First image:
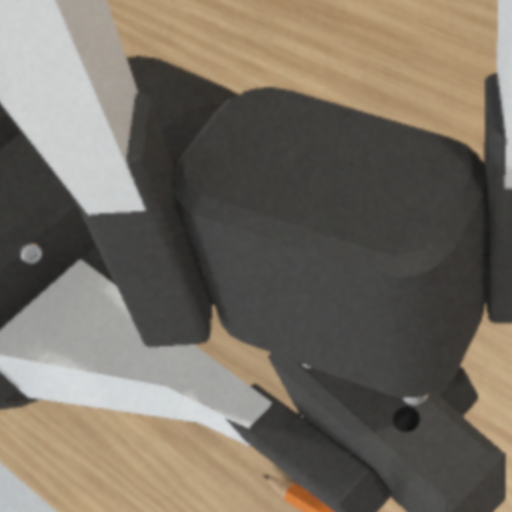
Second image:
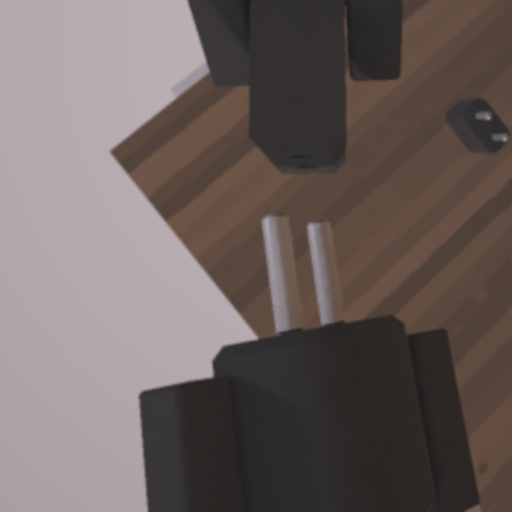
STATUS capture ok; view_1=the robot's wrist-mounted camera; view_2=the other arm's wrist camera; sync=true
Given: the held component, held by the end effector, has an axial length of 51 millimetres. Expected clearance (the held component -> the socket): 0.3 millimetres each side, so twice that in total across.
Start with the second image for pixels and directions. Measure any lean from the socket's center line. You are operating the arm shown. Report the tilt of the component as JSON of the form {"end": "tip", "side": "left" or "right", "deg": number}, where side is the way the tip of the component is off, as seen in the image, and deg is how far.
{"end": "tip", "side": "left", "deg": 8}
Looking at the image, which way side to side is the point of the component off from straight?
Left
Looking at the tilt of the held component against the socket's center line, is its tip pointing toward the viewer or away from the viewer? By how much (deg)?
6° away
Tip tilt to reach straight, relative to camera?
6° toward the camera.
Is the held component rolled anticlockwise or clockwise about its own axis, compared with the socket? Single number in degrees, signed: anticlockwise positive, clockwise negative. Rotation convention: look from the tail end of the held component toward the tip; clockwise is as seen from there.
21
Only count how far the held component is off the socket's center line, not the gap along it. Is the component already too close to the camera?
No
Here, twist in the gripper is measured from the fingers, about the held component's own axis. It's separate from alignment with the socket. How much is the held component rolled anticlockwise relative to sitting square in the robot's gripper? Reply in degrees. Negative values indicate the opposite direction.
-27
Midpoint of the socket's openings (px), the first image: x=367, y=385
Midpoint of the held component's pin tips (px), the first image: x=363, y=376
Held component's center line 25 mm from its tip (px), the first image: x=348, y=287
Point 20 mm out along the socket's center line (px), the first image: x=352, y=340
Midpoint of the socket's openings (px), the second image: x=304, y=162
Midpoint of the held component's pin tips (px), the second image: x=297, y=218
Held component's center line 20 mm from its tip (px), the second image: x=314, y=336
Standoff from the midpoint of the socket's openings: 10 mm
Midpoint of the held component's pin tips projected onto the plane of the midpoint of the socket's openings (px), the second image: x=297, y=163
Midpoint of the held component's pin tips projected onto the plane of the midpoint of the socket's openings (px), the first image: x=370, y=396
